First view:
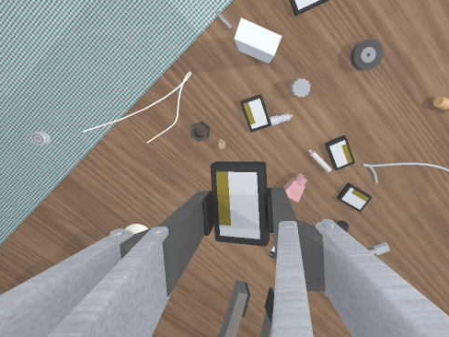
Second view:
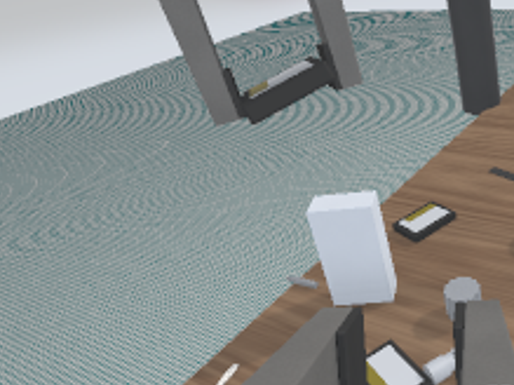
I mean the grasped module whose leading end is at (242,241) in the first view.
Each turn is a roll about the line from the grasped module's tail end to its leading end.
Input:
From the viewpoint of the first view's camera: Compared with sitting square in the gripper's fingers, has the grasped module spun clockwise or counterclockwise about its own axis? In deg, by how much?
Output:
13° clockwise

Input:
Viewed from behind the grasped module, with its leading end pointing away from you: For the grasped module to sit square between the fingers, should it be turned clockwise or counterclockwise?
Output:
counterclockwise

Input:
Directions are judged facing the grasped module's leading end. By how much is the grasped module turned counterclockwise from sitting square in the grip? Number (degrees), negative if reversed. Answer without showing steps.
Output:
13

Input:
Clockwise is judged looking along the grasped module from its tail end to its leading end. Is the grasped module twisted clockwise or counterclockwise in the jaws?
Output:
clockwise
